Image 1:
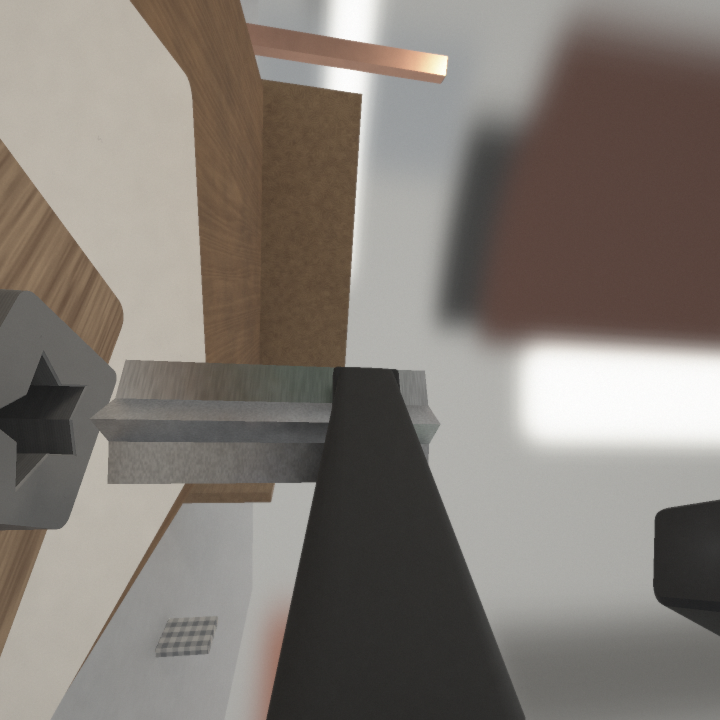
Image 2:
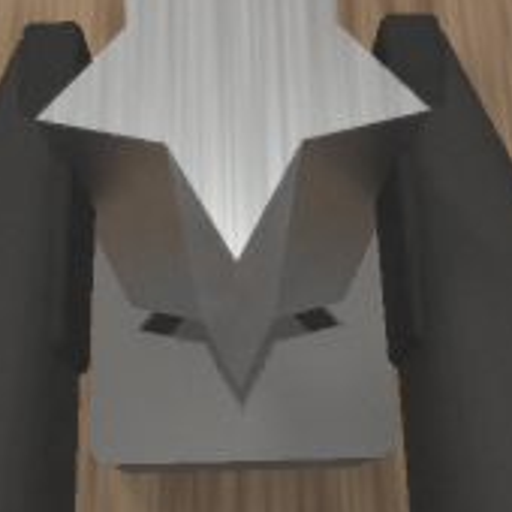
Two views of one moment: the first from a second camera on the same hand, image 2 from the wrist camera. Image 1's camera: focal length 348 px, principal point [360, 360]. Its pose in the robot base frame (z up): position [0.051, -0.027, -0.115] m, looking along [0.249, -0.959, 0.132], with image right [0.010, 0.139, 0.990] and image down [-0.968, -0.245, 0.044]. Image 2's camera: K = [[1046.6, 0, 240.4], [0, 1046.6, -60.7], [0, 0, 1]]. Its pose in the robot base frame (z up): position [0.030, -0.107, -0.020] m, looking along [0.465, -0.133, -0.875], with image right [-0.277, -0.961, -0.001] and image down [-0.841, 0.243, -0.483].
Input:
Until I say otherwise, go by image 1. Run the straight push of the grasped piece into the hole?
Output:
Yes. It's lined up and straight, so guide it straight in.
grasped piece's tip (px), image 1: [127, 420]
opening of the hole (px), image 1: [46, 419]
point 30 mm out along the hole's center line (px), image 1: [189, 421]
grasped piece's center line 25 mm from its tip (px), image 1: [240, 421]
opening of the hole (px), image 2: [239, 293]
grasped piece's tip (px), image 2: [236, 268]
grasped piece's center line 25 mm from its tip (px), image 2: [235, 218]
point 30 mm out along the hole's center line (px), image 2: [238, 244]
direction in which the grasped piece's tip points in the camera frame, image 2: [0.00, 0.49, 0.87]
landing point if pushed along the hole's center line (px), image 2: [237, 293]
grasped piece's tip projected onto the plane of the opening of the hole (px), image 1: [46, 418]
